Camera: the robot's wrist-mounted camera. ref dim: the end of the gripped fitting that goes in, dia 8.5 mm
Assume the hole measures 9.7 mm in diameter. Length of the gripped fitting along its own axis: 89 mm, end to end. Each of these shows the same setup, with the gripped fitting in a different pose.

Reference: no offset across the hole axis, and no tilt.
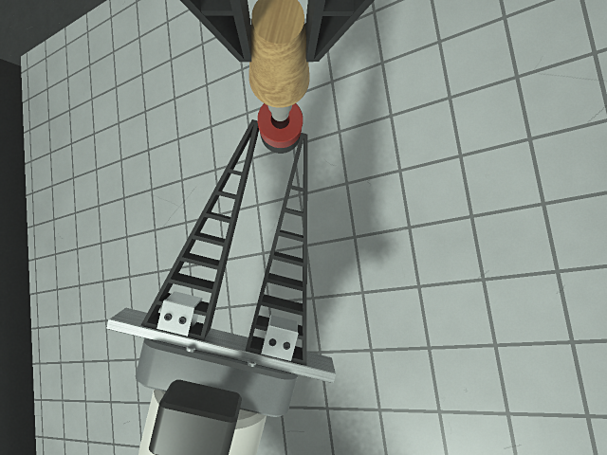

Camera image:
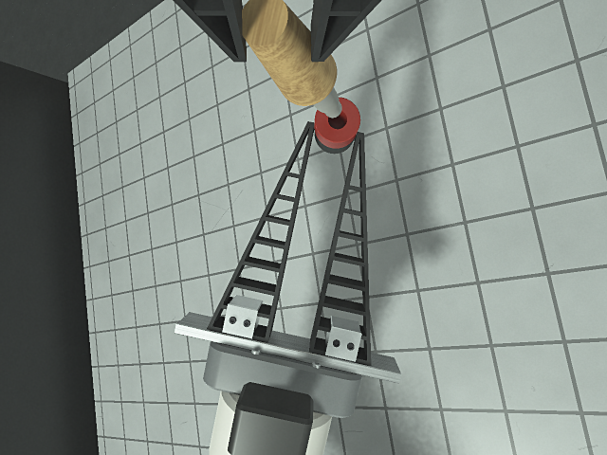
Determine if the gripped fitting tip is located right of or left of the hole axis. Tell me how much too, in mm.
Left, 3 mm
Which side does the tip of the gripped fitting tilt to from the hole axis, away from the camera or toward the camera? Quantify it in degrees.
Away, 3 degrees
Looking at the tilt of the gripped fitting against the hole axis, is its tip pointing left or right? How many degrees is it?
Right, 14 degrees
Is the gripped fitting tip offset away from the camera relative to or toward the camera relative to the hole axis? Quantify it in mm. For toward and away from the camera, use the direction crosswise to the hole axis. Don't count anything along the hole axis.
Away, 1 mm

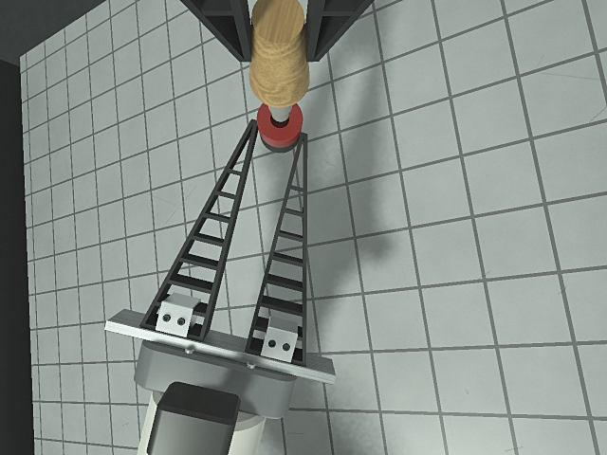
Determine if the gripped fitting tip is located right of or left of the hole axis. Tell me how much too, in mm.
0 mm
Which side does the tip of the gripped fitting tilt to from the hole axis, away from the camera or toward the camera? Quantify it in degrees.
0 degrees
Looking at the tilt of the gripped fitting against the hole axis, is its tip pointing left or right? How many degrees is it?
0 degrees
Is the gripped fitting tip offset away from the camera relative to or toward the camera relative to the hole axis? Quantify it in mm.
0 mm

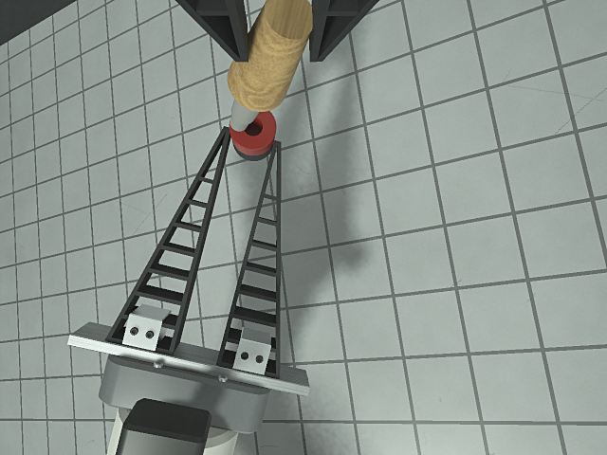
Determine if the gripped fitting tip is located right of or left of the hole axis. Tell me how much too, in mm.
Left, 7 mm
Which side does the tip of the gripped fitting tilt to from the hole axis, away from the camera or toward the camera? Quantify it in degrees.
Toward, 2 degrees
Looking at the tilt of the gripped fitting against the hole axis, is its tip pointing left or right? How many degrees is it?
Left, 12 degrees
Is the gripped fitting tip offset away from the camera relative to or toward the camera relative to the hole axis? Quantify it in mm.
Toward, 1 mm

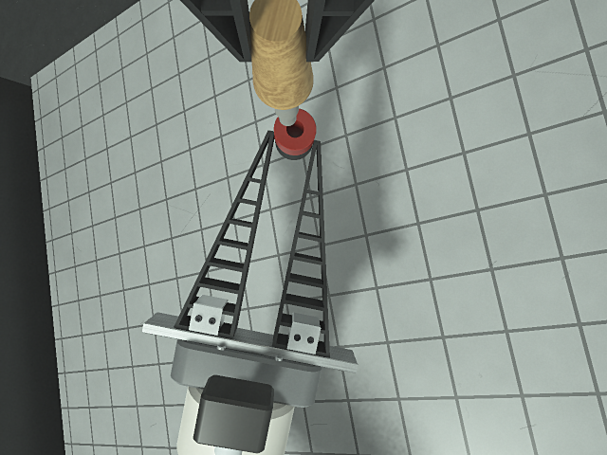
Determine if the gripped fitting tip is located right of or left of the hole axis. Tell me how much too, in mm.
Left, 4 mm
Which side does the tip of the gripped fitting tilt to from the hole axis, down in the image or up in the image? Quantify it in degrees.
Down, 2 degrees
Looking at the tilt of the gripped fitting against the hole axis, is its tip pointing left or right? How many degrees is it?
Right, 2 degrees
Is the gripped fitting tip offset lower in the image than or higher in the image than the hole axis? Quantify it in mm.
Lower, 1 mm

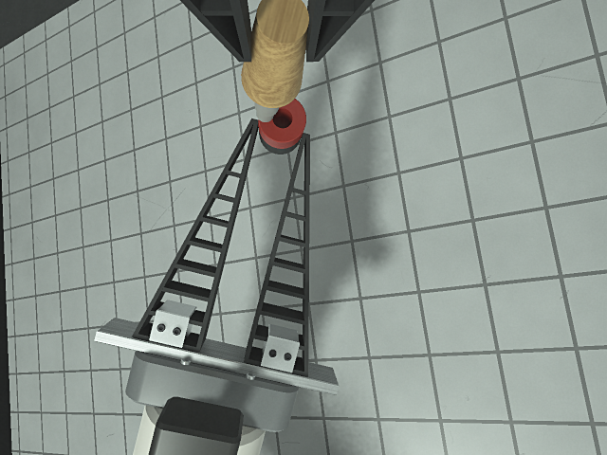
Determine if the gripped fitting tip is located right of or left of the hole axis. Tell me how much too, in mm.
Left, 8 mm
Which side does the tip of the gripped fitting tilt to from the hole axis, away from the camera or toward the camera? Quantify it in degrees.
Toward, 1 degree
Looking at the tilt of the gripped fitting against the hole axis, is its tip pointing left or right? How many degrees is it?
Left, 3 degrees
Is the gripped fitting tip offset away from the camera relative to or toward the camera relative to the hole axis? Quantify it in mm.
Away, 1 mm

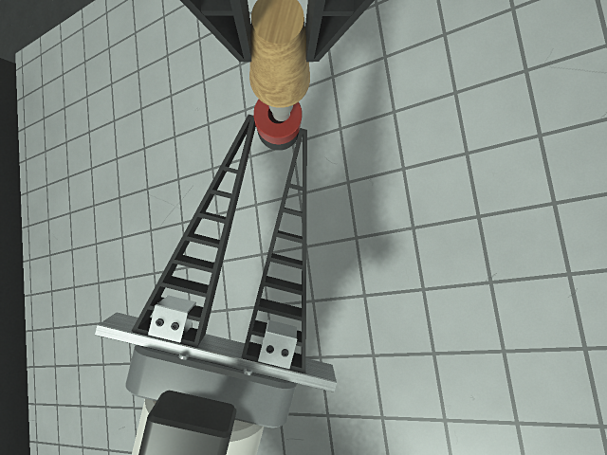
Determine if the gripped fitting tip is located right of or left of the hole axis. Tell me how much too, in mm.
Right, 2 mm
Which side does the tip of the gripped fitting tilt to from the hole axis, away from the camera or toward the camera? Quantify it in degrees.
0 degrees
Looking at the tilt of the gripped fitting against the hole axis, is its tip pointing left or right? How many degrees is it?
0 degrees
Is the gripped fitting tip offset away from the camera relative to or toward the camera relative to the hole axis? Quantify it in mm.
0 mm

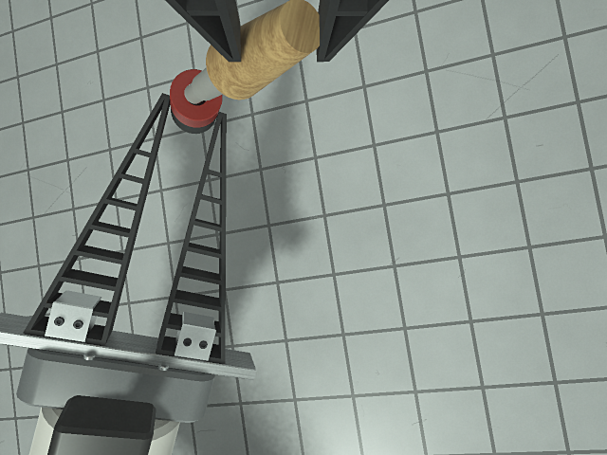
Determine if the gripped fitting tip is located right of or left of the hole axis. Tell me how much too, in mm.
Left, 1 mm
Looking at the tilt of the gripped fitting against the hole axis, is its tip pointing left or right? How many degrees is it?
Left, 17 degrees
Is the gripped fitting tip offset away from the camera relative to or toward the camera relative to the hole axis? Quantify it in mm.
0 mm
